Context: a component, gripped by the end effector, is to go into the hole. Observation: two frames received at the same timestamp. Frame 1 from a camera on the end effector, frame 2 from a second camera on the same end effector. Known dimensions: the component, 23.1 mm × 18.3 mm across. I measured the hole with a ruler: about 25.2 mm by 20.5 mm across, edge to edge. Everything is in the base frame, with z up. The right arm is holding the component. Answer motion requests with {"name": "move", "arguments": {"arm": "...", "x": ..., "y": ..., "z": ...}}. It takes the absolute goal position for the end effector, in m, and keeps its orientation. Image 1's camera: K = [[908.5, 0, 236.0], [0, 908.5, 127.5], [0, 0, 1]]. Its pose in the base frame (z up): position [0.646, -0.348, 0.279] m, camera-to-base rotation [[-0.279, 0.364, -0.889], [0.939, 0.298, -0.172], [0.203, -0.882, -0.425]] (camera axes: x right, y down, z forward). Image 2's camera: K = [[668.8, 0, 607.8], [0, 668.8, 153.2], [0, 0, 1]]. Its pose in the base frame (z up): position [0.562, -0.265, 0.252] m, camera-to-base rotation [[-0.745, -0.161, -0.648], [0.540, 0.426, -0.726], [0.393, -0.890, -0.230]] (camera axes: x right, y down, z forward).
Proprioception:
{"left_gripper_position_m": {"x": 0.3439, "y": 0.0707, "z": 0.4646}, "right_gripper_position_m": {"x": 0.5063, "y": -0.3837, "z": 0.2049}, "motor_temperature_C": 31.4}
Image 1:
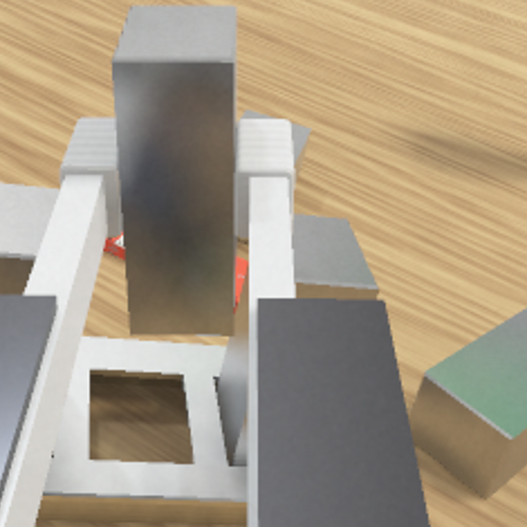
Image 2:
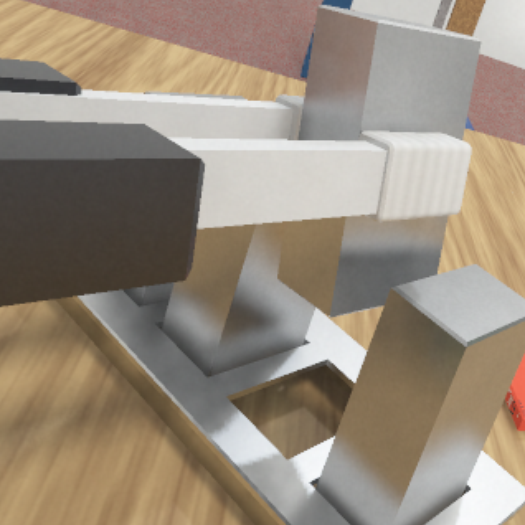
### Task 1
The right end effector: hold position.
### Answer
{"name": "move", "arguments": {"arm": "right", "x": 0.5063, "y": -0.3837, "z": 0.2049}}

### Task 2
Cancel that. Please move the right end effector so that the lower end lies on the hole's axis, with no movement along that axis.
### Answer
{"name": "move", "arguments": {"arm": "right", "x": 0.5055, "y": -0.3880, "z": 0.2049}}
